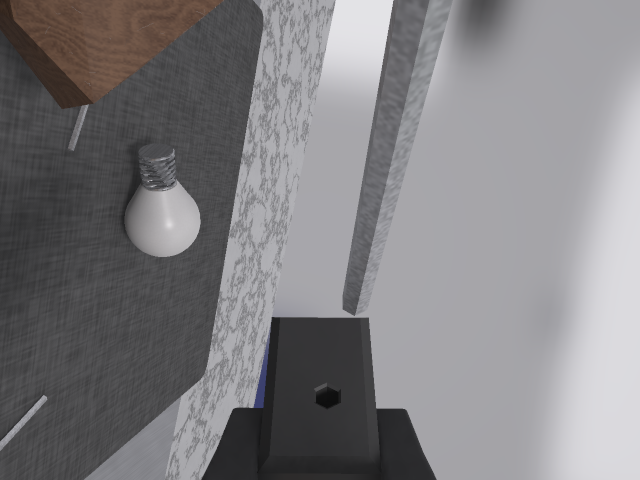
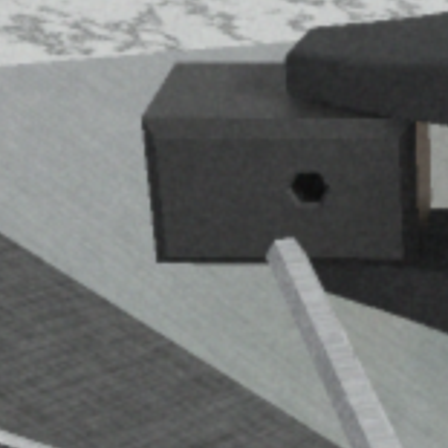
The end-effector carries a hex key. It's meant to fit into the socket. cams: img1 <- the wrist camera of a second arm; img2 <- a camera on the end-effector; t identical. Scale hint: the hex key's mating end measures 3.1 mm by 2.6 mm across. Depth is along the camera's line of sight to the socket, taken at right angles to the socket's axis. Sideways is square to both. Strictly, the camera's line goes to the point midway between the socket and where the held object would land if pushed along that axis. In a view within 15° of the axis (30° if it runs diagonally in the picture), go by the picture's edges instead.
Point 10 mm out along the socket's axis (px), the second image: (291, 238)
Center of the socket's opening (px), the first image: (327, 395)
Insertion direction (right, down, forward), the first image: [0.00, 0.76, 0.64]
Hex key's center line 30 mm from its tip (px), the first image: (398, 107)
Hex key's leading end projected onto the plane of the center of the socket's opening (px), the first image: (348, 401)

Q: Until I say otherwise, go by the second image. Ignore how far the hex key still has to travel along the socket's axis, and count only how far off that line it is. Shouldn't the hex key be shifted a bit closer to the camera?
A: No

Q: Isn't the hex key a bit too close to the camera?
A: Yes
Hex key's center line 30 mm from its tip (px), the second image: (372, 439)

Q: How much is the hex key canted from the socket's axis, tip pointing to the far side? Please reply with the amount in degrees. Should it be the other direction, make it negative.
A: 9

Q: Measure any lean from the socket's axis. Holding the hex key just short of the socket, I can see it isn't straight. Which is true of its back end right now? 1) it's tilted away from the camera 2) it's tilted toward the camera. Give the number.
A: 2
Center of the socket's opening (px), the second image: (308, 189)
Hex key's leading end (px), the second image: (284, 253)
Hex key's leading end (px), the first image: (354, 303)
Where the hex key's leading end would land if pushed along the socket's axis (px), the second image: (316, 162)

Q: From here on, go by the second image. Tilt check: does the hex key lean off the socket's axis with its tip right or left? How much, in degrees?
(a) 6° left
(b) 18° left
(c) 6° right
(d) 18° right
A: b

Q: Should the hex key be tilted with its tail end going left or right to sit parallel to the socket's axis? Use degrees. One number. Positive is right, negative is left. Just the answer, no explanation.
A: -18
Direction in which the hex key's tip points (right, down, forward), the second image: [-0.33, -0.35, 0.88]
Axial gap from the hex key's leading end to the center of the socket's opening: 18.3 mm
